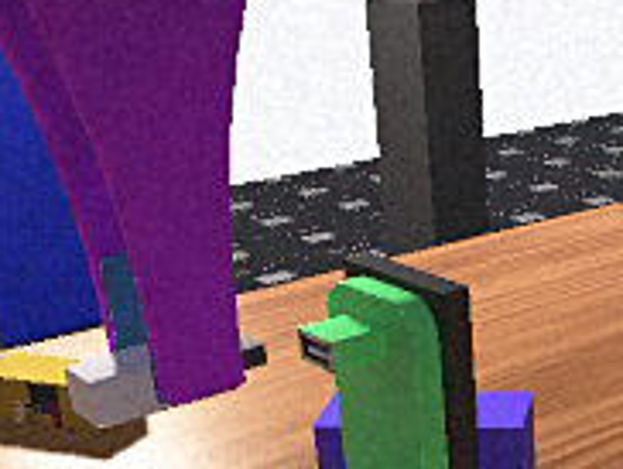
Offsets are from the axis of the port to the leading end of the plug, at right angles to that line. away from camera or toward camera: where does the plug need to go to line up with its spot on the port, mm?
away from camera, 3.4 mm

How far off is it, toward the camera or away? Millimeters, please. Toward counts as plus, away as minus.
+3.4 mm

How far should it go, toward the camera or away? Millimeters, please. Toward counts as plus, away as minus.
-3.4 mm

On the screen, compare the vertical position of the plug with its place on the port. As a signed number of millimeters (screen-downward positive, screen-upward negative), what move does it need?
+4.5 mm
